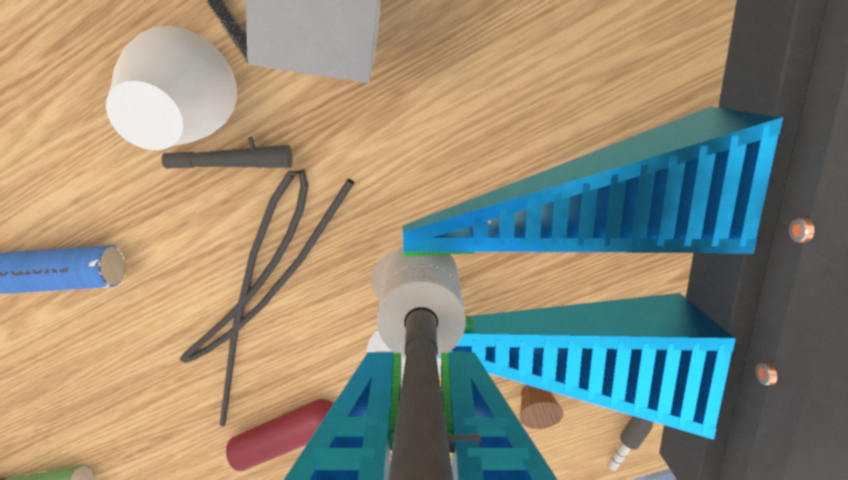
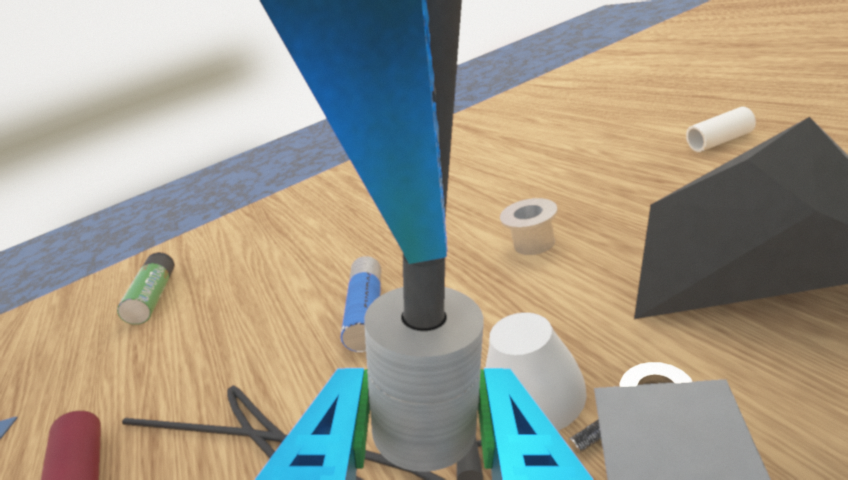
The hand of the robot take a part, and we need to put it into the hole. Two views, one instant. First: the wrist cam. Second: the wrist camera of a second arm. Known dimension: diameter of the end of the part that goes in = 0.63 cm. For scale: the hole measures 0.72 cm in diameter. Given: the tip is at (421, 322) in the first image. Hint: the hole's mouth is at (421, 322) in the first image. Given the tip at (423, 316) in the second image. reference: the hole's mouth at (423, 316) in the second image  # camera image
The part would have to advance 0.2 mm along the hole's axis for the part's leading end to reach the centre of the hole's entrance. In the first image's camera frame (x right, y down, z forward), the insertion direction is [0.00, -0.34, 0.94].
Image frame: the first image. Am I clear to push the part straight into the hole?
Yes. It's lined up and straight, so push it straight in.
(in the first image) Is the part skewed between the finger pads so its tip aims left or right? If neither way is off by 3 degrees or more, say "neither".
neither
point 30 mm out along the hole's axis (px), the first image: (421, 420)
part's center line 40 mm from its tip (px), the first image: (420, 472)
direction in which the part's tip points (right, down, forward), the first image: [0.00, -0.34, 0.94]
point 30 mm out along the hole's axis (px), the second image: (423, 124)
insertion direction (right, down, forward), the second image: [0.00, 0.88, 0.47]
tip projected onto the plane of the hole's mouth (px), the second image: (423, 316)
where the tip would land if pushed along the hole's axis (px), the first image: (421, 322)
